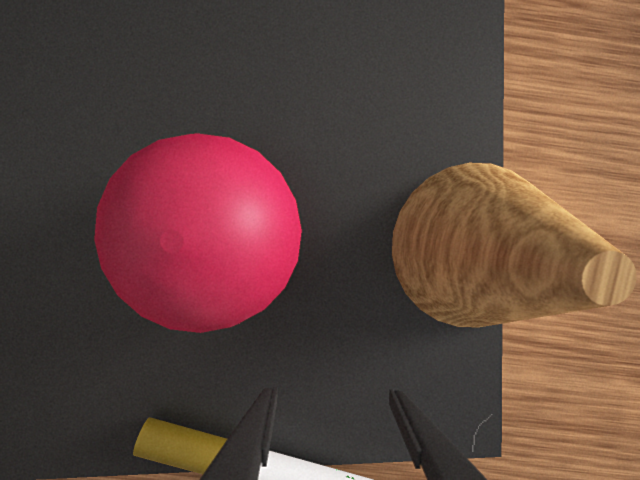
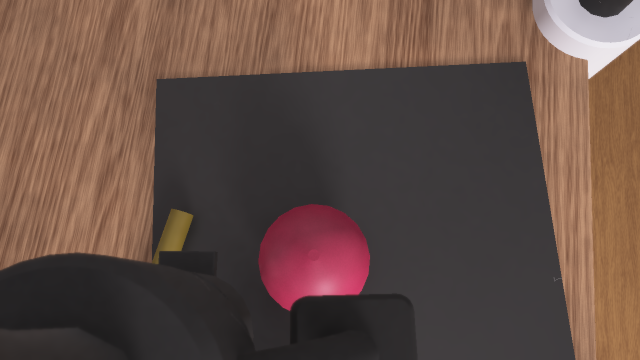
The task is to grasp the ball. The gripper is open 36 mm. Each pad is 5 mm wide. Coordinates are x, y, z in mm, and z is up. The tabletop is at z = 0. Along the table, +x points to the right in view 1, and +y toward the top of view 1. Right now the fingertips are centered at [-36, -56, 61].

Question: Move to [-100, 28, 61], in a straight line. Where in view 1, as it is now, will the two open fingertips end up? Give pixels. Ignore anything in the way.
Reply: [58, 126] and [180, 131]

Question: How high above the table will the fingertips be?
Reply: 61 mm

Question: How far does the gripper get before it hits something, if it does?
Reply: About 31 mm
